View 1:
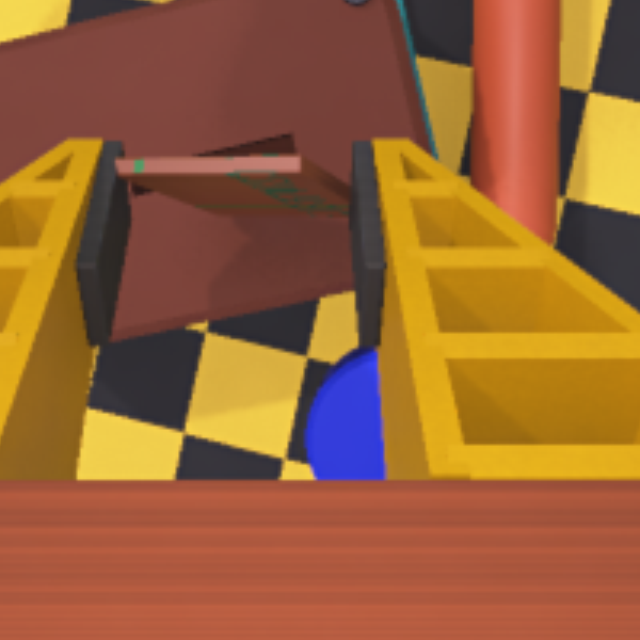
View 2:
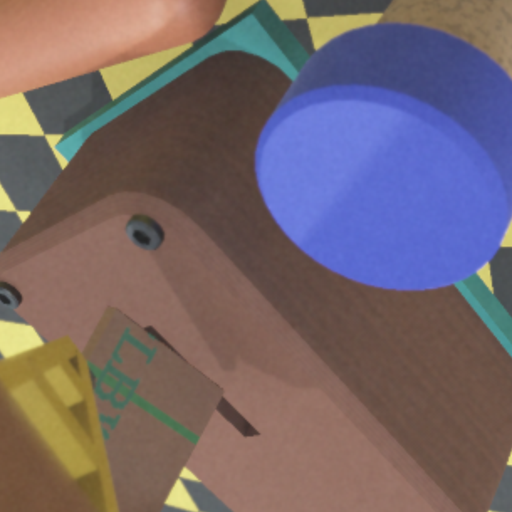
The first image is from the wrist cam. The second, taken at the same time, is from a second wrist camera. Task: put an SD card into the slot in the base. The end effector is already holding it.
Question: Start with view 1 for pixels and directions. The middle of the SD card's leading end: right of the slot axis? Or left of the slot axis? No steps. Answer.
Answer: right
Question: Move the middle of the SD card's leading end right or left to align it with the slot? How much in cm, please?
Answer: left, 1.33 cm
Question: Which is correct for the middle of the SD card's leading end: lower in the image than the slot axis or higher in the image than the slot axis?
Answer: lower
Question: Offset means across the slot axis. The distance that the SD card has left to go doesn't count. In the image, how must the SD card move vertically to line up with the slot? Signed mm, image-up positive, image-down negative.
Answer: +6.3 mm
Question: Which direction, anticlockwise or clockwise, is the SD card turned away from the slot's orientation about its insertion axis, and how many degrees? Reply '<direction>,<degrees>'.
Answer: clockwise,13
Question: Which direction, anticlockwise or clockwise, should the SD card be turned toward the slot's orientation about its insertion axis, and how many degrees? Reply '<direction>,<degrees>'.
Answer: anticlockwise,13
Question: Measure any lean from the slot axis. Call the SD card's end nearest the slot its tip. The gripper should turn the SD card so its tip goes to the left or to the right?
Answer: So the tip goes to the left.
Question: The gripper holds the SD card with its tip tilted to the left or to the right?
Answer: The tip is tilted to the right.
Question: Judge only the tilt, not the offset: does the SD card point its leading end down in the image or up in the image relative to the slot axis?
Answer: down
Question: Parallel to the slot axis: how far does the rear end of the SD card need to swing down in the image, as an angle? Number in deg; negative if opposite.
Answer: 13
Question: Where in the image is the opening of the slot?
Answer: (211, 165)
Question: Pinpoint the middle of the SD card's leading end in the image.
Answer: (295, 209)
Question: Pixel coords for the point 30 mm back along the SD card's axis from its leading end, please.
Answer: (210, 168)
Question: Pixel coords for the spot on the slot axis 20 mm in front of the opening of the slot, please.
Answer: (183, 168)
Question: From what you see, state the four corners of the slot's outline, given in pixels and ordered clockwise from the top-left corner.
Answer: (127, 170), (292, 132), (298, 159), (133, 197)
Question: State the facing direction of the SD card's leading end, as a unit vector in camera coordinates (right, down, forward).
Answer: [0.35, 0.22, 0.91]
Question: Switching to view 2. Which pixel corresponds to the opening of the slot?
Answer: (199, 383)
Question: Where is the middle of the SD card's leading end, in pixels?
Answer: (169, 350)
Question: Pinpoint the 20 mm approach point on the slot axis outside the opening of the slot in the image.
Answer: (138, 488)
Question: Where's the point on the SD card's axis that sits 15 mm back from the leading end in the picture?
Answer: (118, 444)
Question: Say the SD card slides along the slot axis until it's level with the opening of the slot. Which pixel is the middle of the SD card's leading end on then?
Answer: (186, 323)
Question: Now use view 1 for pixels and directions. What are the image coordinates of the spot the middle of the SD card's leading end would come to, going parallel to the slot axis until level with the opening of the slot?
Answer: (299, 207)
